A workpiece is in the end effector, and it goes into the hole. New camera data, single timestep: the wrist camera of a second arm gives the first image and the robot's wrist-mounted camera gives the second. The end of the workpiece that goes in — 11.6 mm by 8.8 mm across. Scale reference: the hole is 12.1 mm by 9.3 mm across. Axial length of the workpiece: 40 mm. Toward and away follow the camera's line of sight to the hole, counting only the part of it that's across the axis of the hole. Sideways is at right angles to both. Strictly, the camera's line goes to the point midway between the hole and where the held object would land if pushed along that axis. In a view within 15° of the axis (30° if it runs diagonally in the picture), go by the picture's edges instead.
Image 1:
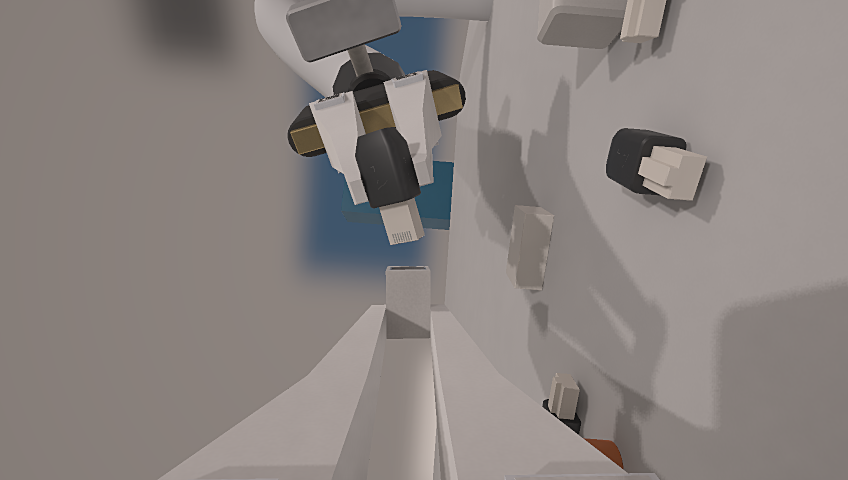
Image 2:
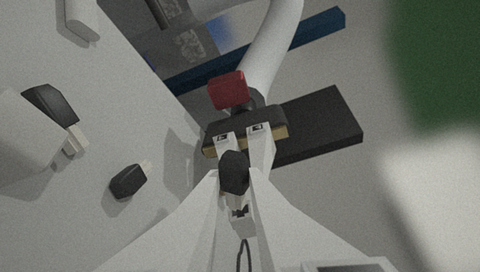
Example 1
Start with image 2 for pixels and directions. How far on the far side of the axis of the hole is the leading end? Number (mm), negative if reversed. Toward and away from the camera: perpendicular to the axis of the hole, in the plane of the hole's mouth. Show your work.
Image 2: leading end at (235, 204), hole at (240, 210)
Image 1: leading end at (407, 240), hole at (407, 268)
Let g be the gap along the axis, d the offset away from image 2's camera, and s the offset to the right in image 2
s ≈ -1.0 mm
In image 2 it looks 4.4 mm out along the axis: 0.64 g + 0.77 d = 4.4
In image 1 it looks 10.4 mm out along the axis: 0.99 g - 0.11 d - 0.04 s = 10.4
Solving: g = 10.2 mm, d = -2.7 mm
Final answer: -2.7

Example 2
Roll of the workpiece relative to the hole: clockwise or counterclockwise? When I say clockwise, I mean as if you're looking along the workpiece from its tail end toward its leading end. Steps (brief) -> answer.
Across its leading end, its midline runs from (228, 202) to (243, 207)
Matched to the hole, that would run from (227, 205) to (244, 204)
So it's rolled about 28° clockwise
Final answer: Clockwise

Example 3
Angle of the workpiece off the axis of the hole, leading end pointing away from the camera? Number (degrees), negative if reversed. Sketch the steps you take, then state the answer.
Leading end at (235, 204)
30 mm back along its center line: (233, 168)
If it were straight, that would be at (220, 175)
The difference has a component of 1.3 px away from the camera
At about 1.07 px/mm, that's 1.3 / 1.07 = 1.2 mm
Its tail end leans asin(1.2 / 30) = 2° that way, so its leading end points towards the camera
Final answer: -2
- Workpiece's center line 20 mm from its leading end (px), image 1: (392, 188)
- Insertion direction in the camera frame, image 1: [0.01, 1.00, 0.06]
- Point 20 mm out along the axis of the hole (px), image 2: (231, 192)
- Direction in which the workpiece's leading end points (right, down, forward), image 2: [0.04, 0.88, 0.47]
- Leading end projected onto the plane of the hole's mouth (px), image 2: (240, 213)
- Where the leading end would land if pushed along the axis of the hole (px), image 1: (408, 267)

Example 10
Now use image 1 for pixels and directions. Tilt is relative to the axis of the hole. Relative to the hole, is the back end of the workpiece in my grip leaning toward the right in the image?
No

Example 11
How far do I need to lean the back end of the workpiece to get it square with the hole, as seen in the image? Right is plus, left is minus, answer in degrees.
16°

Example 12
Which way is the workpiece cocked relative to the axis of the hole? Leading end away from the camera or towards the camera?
Away

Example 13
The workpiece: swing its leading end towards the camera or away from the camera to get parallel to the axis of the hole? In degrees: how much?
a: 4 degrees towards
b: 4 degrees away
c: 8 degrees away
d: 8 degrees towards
d
